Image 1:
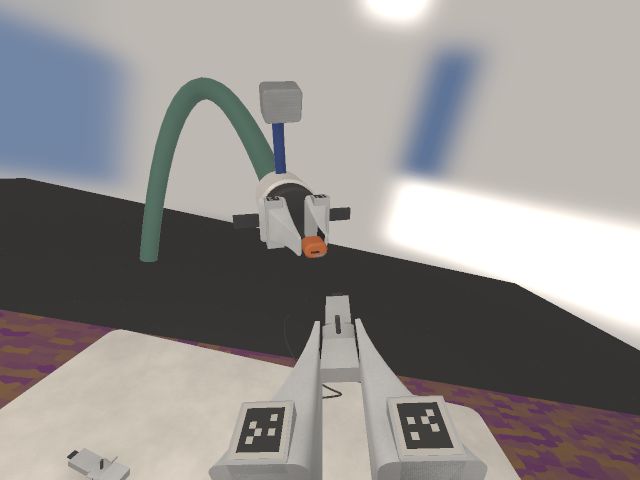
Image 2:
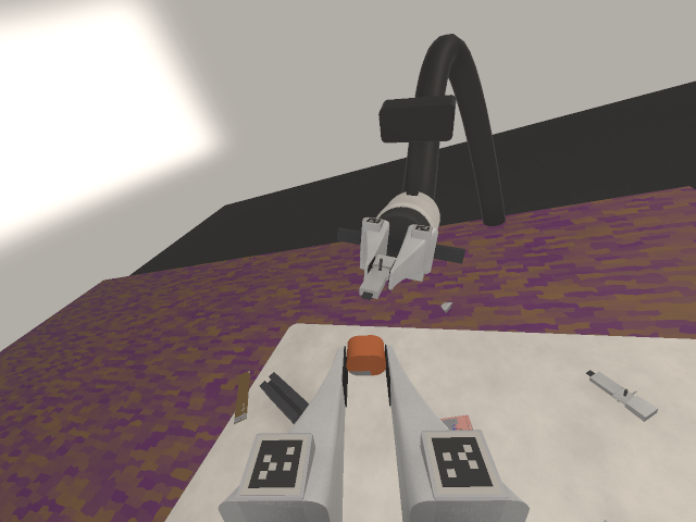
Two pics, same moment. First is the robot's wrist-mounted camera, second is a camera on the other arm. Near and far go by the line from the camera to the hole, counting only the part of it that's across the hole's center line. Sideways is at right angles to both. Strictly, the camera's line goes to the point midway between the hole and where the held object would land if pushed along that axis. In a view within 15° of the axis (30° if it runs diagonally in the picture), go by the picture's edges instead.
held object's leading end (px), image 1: (337, 293)
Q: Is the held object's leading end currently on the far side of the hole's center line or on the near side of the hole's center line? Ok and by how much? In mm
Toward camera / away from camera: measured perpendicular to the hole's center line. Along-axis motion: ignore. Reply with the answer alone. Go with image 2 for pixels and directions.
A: far side, 5.2 mm
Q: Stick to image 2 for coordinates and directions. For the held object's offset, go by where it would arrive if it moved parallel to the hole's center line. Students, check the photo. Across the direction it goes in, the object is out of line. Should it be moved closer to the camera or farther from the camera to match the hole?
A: Closer
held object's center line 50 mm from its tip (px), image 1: (339, 355)
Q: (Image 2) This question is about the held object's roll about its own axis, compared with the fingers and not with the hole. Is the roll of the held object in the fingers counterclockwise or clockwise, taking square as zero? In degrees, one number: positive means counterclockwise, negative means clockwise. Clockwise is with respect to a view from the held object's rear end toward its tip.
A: 0
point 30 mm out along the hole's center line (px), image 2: (366, 310)
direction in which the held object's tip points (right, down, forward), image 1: [0.04, -0.40, 0.91]
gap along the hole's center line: 50.9 mm
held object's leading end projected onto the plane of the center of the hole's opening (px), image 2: (367, 351)
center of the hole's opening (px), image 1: (315, 252)
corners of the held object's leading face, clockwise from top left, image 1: (331, 293), (342, 292), (342, 294), (331, 295)
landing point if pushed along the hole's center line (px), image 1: (315, 257)
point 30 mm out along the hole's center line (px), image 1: (326, 270)
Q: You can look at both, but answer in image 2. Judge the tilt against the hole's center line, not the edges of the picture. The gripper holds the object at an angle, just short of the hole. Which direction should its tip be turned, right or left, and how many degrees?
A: Right, 19 degrees
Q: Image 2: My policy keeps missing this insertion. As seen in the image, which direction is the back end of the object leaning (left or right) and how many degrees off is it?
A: Right, 19 degrees
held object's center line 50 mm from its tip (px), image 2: (383, 266)
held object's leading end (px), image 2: (365, 298)
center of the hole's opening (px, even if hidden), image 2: (368, 343)
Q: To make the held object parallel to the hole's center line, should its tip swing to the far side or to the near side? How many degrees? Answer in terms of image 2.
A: near side, 1 degree
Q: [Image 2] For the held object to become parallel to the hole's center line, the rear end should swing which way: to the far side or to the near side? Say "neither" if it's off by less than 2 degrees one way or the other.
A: neither
